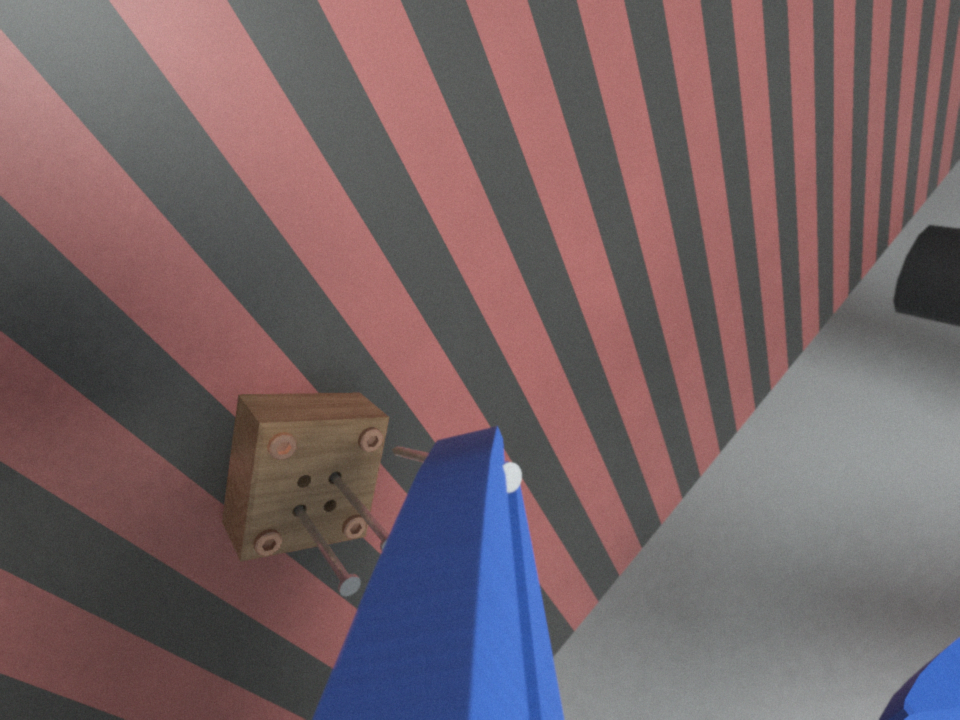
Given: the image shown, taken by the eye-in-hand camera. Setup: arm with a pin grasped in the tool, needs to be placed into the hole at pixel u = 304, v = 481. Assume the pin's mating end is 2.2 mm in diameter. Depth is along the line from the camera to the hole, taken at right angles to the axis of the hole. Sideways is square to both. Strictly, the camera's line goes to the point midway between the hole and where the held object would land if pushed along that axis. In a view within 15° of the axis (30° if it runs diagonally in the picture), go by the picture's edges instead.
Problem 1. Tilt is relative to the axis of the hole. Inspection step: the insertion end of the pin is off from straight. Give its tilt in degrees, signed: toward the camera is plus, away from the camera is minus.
-20°
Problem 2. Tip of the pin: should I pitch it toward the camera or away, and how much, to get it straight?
Toward, 20°
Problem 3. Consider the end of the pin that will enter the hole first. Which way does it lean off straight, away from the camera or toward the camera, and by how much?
Away from the camera, 20°
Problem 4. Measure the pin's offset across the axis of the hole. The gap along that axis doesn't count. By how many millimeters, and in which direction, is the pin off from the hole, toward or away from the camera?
4 mm toward the camera
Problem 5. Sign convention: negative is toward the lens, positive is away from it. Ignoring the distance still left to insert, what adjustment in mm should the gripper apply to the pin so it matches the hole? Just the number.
4
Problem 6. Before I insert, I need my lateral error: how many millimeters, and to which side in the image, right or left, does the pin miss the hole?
20 mm, right
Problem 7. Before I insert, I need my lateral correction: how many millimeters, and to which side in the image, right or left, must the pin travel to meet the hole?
20 mm, left
